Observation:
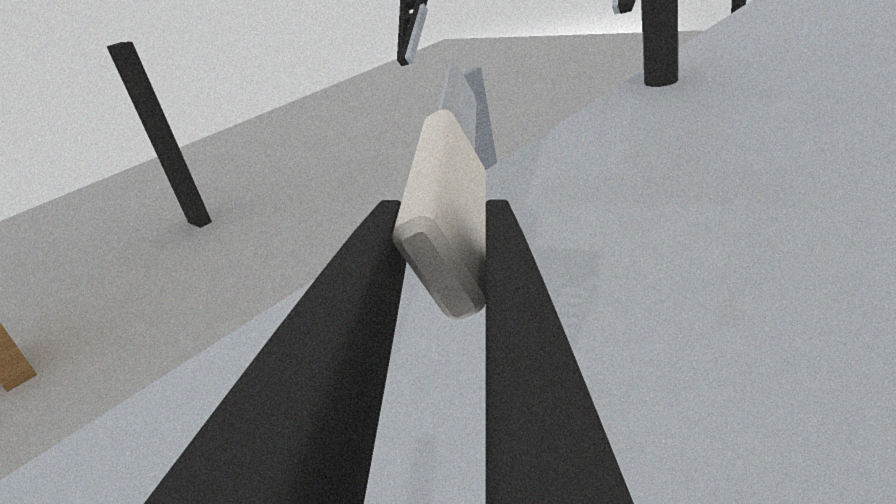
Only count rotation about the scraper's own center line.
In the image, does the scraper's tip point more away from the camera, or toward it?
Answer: Away

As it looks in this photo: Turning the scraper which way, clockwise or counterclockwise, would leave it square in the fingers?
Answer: Clockwise
